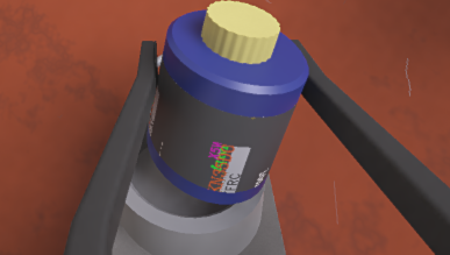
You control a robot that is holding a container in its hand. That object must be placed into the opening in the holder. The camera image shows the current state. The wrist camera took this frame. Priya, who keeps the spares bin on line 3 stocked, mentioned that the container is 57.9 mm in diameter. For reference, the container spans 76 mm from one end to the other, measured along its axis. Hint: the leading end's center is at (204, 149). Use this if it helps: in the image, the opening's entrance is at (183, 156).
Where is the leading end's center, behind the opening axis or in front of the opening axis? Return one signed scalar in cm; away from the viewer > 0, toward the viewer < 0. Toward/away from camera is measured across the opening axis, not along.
-0.13
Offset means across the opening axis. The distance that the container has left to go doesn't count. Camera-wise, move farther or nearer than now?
Farther
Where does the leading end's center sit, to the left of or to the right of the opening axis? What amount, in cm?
1.01 cm right
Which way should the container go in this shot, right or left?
It should go left.
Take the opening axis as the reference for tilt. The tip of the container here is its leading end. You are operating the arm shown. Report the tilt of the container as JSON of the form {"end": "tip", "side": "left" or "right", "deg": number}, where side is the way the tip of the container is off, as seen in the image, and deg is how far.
{"end": "tip", "side": "left", "deg": 11}
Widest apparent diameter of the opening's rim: 122 px
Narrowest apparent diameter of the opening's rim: 97 px
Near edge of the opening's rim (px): (181, 212)
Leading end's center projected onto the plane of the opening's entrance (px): (204, 160)
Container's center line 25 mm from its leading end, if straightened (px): (205, 109)
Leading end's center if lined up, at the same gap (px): (183, 145)
